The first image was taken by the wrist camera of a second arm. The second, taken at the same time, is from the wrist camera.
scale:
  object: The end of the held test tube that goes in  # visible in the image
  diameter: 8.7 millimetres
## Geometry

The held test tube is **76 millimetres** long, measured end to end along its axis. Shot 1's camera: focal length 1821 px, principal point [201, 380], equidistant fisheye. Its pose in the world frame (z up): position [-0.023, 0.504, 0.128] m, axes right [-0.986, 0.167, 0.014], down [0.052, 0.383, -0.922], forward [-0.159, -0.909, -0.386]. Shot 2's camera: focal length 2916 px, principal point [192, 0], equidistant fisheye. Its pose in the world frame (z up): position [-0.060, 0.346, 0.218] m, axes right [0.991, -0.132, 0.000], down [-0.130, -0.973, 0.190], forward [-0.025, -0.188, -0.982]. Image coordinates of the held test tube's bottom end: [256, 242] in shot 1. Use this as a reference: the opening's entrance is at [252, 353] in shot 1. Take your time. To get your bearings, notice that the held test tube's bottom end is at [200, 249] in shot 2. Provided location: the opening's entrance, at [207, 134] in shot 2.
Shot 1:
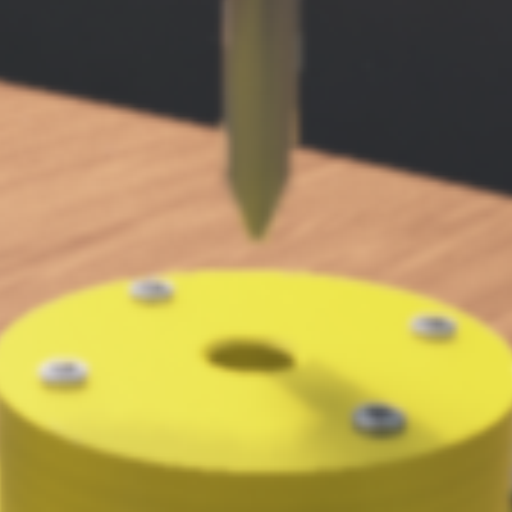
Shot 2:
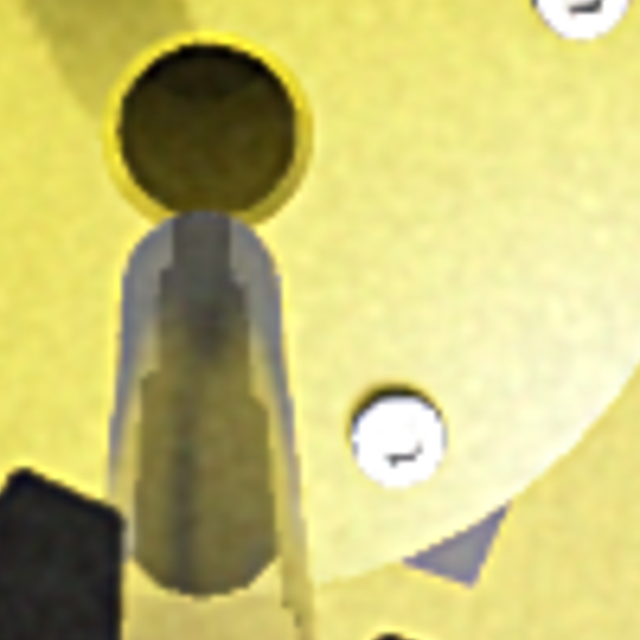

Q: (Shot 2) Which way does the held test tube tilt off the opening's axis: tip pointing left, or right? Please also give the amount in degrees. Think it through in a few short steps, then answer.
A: Tip at [200, 249]
50 mm back along its center line: [204, 590]
If it were straight, that would be at [204, 590]
The difference has a component of 0.6 px left
At about 25.05 px/mm, that's 0.6 / 25.05 = 0.0 mm
Its back end leans asin(0.0 / 50) = 0° that way
Answer: 0°
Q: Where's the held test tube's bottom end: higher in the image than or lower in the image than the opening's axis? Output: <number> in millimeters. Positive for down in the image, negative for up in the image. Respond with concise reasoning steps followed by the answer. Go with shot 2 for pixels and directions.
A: Tip at [200, 249], opening at [207, 134]
Gap along the axis ≈ 13.0 mm
Pushed straight in, it lands at [199, 191]
Its miss has a component of 56.3 px down in the image
Scale that way ≈ 16.01 px/mm
Offset = 56.3 / 16.01 = 3.5 mm
Answer: 3.5
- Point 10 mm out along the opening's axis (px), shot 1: [254, 275]
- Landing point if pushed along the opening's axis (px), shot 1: [254, 343]
